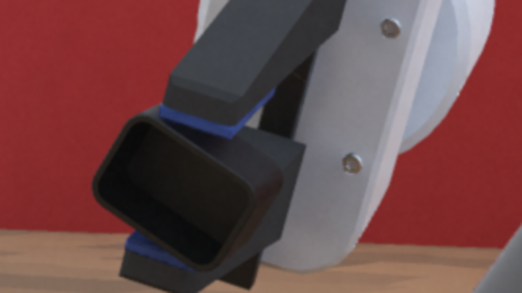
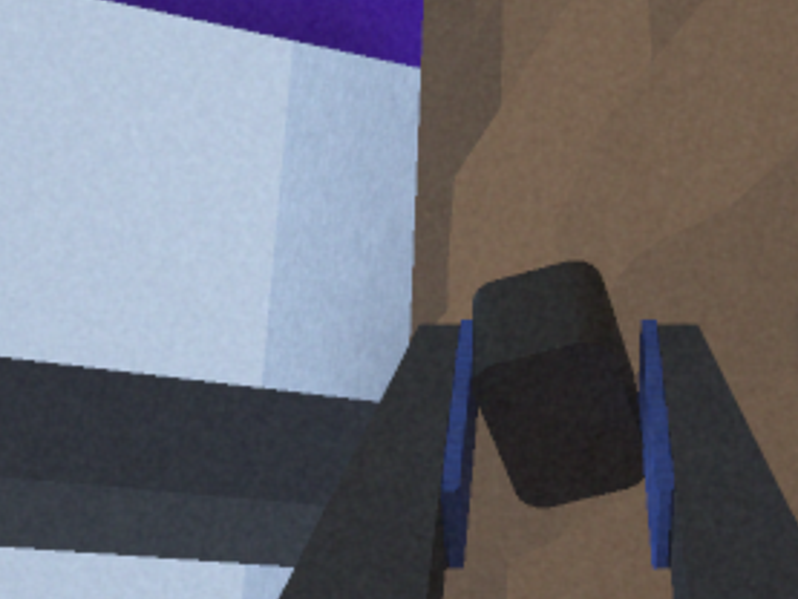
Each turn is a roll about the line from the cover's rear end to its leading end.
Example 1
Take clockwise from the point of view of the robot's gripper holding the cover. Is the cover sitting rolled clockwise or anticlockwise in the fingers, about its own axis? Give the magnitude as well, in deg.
anticlockwise, 16°

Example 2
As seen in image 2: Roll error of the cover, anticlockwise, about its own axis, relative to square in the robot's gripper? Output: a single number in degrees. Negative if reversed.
16

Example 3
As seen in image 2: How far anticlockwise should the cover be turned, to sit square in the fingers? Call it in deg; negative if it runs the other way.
-16

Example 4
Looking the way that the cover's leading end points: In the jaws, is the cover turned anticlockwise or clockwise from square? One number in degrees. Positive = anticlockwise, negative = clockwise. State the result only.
16
